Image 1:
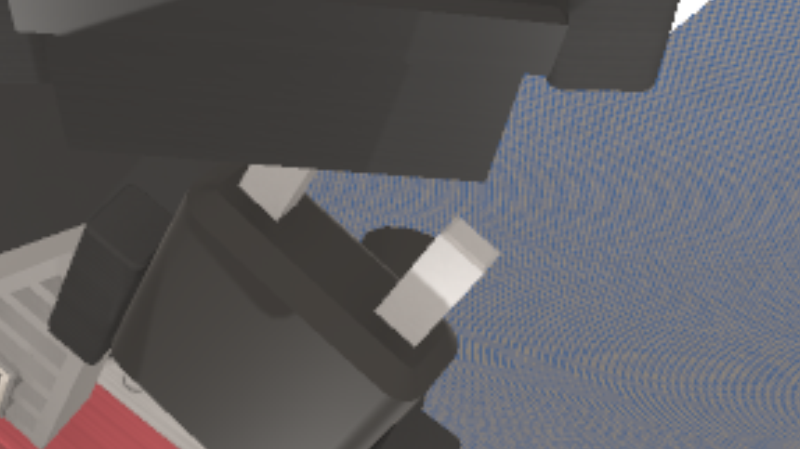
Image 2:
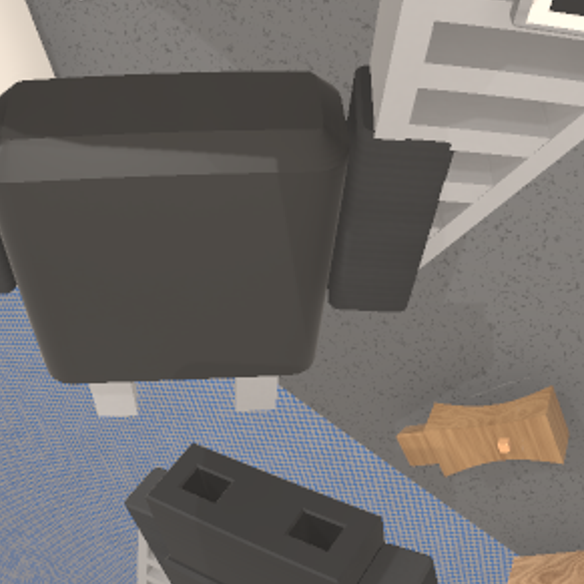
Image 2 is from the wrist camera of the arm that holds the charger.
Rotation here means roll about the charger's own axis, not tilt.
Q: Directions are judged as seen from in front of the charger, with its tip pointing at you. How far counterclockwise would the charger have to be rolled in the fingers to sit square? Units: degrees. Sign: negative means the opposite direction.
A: 6

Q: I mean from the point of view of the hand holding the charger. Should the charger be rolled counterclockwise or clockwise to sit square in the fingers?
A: Clockwise

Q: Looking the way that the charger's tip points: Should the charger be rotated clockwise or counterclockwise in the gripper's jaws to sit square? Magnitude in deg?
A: 6 deg clockwise

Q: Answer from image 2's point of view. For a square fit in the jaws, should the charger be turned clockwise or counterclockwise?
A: Clockwise
